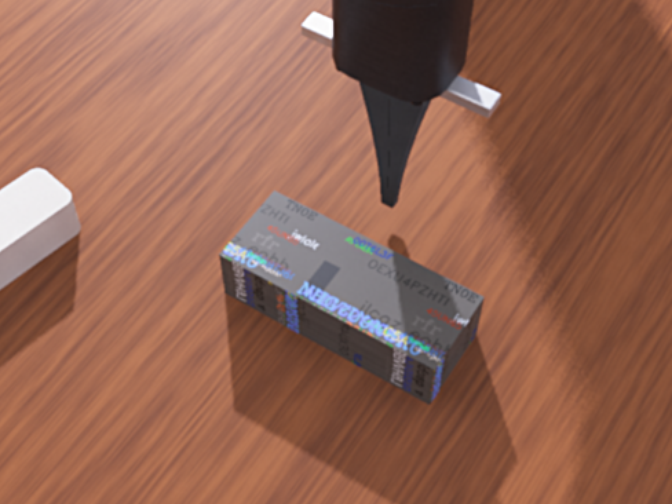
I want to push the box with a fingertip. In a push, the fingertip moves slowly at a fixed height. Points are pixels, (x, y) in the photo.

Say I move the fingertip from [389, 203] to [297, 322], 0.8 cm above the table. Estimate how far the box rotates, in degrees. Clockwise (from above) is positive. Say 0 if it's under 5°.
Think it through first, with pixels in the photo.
In the photo, it goes mostly down.
The center of mass is at [349, 294]. Projected to the push's height, it's at [349, 303].
The push's line passes left of the center of mass.
Pushing down, left of the center of mass, turns it counterclockwise.
Answer: -36
